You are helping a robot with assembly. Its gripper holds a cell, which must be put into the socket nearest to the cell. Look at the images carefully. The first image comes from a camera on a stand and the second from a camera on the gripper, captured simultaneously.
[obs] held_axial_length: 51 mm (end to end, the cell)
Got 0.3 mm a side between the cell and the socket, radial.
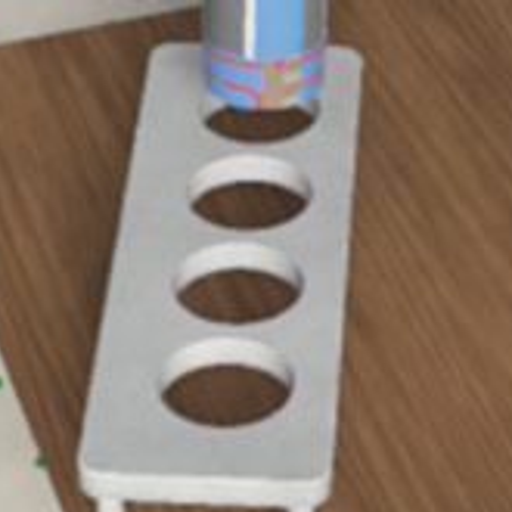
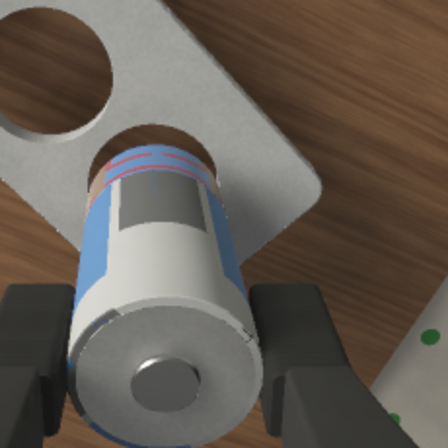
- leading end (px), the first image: (263, 80)
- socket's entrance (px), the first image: (259, 109)
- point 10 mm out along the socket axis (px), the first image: (259, 68)
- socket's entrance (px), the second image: (153, 187)
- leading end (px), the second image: (154, 206)
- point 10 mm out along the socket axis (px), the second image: (152, 206)
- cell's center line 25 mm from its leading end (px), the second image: (158, 276)
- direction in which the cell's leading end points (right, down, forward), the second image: [-0.03, -0.42, 0.91]
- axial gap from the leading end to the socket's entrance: 6 mm
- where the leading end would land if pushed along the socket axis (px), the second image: (154, 193)
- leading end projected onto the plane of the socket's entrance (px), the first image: (263, 105)
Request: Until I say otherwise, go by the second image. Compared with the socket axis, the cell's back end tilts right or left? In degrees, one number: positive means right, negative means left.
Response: 2
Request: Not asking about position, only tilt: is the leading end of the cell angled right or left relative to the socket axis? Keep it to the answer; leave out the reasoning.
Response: left
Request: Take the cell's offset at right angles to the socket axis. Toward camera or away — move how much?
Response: 1 mm toward the camera.
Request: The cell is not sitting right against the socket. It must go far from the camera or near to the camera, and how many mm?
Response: Near to the camera, by 1 mm.
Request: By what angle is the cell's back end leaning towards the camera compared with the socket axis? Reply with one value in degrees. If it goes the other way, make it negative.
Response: -4
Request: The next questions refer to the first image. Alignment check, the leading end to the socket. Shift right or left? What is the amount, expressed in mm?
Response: 1 mm left
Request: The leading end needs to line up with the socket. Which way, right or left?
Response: left
